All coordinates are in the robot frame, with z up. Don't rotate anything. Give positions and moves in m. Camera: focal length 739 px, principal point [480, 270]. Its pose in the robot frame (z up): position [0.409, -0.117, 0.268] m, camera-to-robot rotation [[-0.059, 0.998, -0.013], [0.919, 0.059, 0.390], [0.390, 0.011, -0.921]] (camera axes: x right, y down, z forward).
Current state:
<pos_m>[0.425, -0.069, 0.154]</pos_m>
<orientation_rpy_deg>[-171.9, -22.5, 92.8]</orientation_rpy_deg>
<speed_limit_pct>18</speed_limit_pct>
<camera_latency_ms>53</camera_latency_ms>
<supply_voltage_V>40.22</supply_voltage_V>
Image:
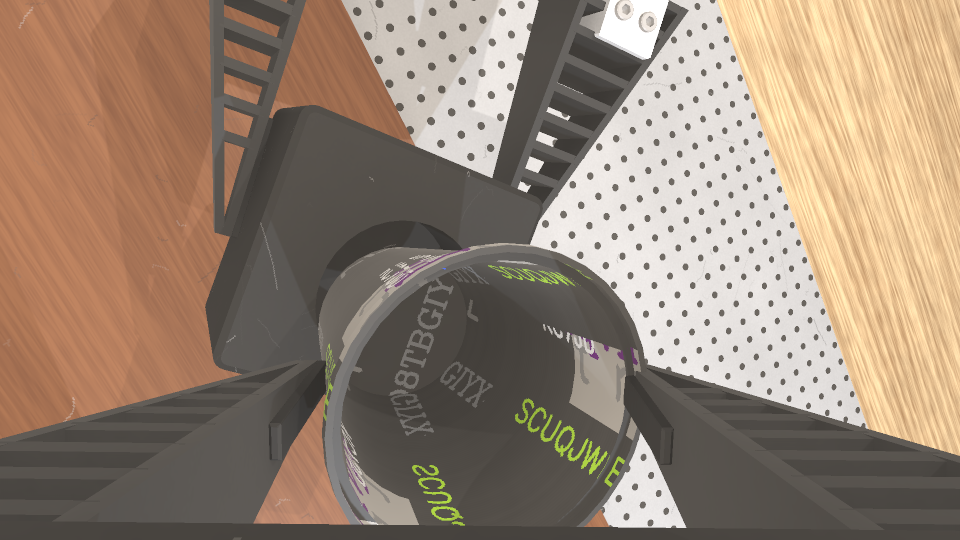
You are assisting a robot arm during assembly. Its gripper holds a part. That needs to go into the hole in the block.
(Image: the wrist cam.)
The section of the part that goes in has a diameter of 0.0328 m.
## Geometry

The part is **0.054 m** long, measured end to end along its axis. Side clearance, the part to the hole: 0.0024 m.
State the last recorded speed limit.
18%

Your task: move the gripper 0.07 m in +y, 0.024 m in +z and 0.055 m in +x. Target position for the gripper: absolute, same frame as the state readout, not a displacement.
[0.480, 0.001, 0.178]

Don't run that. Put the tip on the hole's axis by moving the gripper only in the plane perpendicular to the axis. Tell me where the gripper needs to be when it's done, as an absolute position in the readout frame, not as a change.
[0.423, -0.066, 0.154]
